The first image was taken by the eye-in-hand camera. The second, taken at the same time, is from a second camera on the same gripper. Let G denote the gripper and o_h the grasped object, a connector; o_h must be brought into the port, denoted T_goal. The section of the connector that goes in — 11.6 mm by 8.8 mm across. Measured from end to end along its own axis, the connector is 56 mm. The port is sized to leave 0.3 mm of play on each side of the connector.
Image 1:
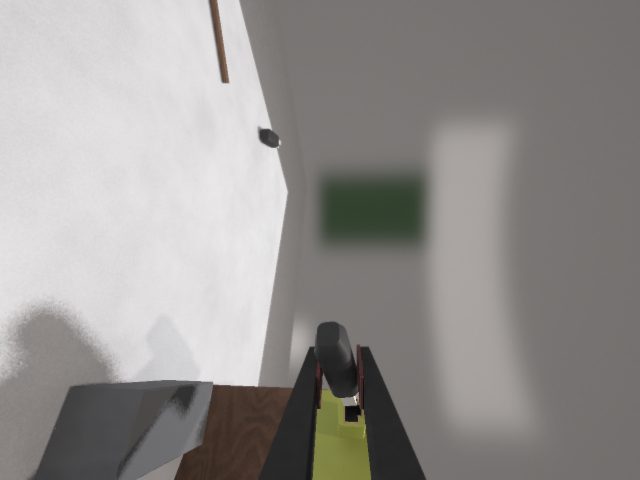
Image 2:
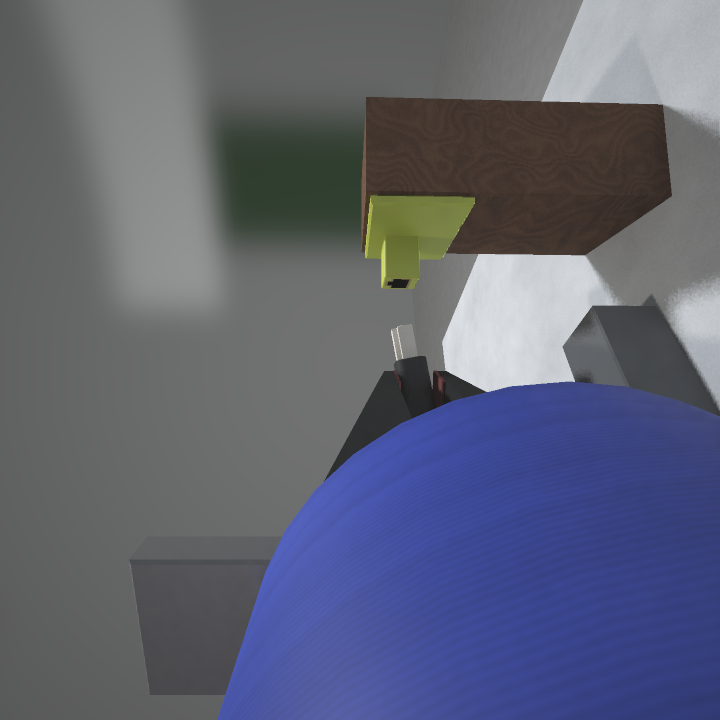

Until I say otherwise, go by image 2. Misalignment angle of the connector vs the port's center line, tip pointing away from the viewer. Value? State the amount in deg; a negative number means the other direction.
-1

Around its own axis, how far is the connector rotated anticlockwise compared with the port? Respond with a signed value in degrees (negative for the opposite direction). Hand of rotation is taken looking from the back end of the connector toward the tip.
+2

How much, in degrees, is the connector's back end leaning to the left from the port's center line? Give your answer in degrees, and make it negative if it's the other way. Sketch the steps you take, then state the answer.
Tip at (403, 327)
30 mm back along its center line: (415, 392)
If it were straight, that would be at (404, 393)
The difference has a component of 11.5 px to the right
At about 2.25 px/mm, that's 11.5 / 2.25 = 5.1 mm
Its back end leans asin(5.1 / 30) = 10° that way, so its tip points to the left
Final answer: -10
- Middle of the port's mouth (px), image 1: (351, 409)
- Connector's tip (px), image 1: (349, 393)
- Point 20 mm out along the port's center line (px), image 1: (351, 394)
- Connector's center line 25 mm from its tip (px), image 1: (341, 370)
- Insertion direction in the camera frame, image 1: [0.05, 0.80, 0.60]
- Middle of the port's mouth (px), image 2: (400, 283)
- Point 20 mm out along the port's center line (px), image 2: (400, 325)
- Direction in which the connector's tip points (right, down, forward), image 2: [-0.17, -0.98, 0.11]
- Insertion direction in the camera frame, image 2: [0.00, -0.99, 0.12]
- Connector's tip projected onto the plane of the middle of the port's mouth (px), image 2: (402, 283)
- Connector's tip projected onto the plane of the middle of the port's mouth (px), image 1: (349, 409)
